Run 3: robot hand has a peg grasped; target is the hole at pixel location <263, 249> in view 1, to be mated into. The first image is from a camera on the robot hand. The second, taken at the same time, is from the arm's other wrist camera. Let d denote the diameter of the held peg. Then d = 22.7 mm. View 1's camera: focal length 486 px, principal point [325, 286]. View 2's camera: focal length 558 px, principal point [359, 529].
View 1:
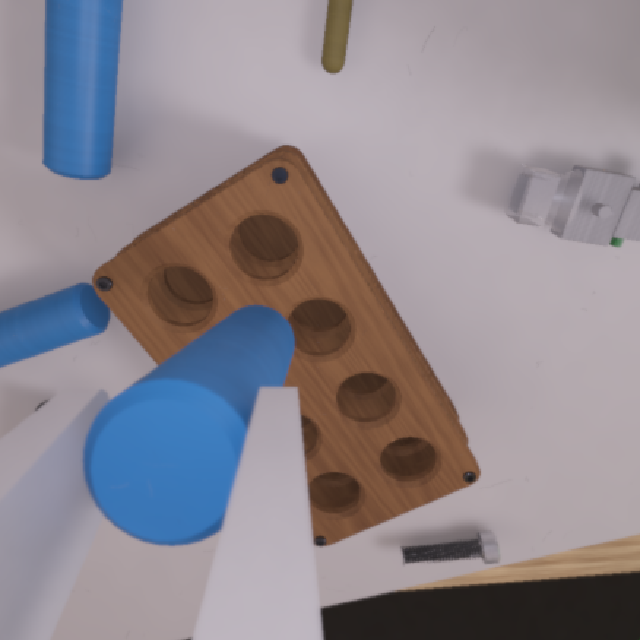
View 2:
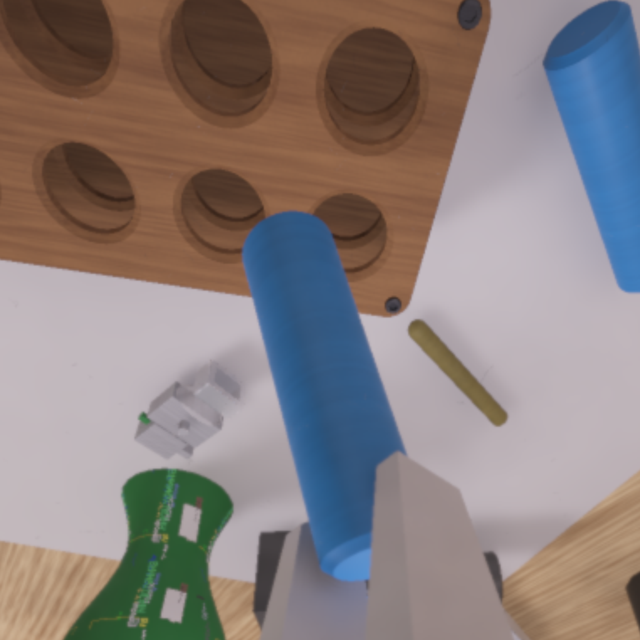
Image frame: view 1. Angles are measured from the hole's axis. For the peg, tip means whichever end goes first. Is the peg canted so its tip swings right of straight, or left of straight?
Right

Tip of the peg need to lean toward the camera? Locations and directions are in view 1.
Yes

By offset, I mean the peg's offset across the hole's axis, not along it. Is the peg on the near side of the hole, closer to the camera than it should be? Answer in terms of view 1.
No

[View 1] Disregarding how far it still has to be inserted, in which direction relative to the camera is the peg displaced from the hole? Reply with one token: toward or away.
away

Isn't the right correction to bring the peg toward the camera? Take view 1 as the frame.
Yes

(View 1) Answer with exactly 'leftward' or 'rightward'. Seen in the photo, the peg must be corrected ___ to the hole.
leftward
